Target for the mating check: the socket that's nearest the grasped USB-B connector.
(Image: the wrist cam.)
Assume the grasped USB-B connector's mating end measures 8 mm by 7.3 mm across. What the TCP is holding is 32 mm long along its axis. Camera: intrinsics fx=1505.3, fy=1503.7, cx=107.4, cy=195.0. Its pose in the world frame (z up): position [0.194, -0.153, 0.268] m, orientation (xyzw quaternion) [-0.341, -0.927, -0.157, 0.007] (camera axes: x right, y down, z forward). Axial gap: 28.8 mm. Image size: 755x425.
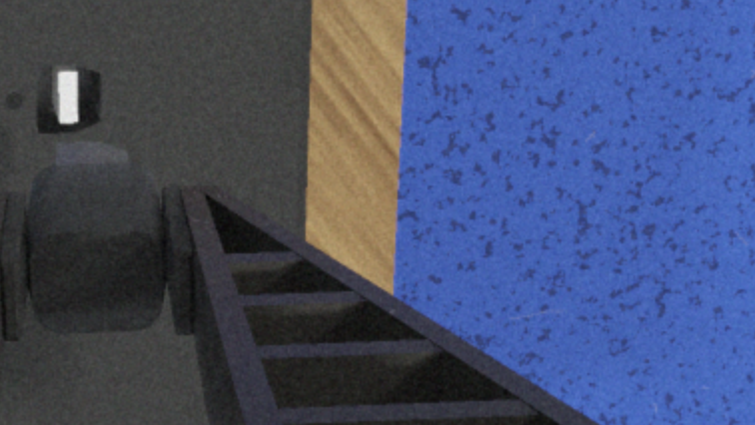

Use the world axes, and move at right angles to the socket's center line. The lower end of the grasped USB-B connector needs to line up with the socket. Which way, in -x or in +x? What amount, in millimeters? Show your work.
Move right ≈ 0.2 mm, along [-0.77, 0.64, 0.00]
Move down in the image ≈ -1.8 mm, along [0.64, 0.77, 0.00]
x: 0.2 × -0.77 + -1.8 × 0.64 = -1.3 mm
=> 1.3 mm -x
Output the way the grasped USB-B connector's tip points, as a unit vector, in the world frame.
[-0.08, 0.06, -0.99]
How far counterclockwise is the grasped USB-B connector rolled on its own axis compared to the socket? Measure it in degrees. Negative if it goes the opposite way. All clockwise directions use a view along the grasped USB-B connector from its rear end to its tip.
1
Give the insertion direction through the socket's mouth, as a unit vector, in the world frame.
[0.00, 0.00, -1.00]
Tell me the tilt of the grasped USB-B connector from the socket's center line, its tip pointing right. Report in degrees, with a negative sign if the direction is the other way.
6
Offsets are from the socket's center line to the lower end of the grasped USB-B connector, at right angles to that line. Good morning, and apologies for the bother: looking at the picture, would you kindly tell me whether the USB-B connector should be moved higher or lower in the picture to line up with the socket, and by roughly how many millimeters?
Higher, by 1.8 mm
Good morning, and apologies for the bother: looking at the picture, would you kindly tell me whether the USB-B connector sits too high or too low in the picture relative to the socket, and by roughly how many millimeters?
Too low, by 1.8 mm
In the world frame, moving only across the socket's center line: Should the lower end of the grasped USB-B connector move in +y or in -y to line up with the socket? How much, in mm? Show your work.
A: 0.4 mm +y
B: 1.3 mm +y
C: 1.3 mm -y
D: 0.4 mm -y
Move right ≈ 0.2 mm, along [-0.77, 0.64, 0.00]
Move down in the image ≈ -1.8 mm, along [0.64, 0.77, 0.00]
y: 0.2 × 0.64 + -1.8 × 0.77 = -1.3 mm
=> C
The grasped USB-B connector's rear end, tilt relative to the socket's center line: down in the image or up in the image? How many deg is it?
0°
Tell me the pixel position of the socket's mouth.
[68, 98]
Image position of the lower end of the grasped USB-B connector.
[93, 177]
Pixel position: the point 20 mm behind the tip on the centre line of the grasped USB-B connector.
[95, 237]
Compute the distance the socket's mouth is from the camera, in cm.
18.6 cm
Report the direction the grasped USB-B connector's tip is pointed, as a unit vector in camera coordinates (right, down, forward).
[-0.02, -0.29, 0.96]
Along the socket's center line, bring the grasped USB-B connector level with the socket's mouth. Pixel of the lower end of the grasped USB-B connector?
[67, 113]
